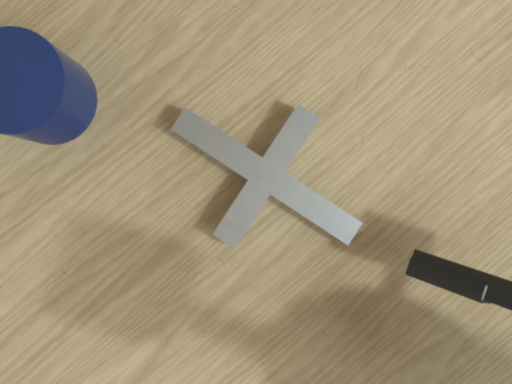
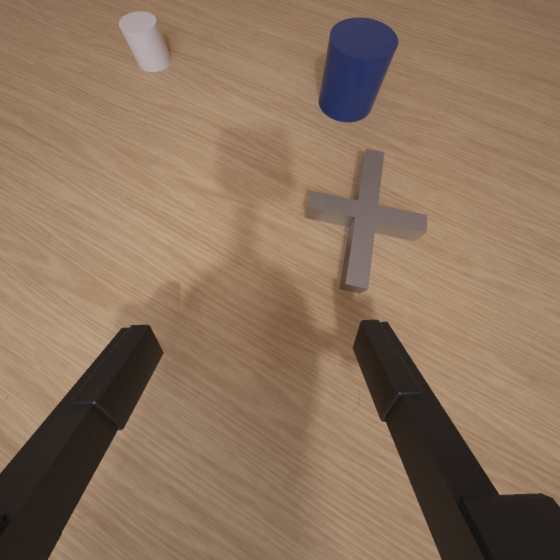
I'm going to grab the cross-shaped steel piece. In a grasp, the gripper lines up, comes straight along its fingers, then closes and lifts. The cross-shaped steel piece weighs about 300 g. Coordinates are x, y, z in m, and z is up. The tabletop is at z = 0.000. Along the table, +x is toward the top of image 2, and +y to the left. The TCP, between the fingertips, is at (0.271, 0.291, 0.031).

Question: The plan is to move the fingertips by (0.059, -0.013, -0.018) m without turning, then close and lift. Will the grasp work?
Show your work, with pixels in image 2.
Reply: Open fingertips: (206, 250) and (355, 248)
Their height above the table: 0.012 m
Way in: a finger hits the cross-shaped steel piece at (369, 273).
Answer: No.

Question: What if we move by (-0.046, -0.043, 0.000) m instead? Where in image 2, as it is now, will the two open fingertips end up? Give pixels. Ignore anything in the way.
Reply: (235, 444) and (458, 437)

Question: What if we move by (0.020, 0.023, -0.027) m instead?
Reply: (151, 308) and (304, 305)
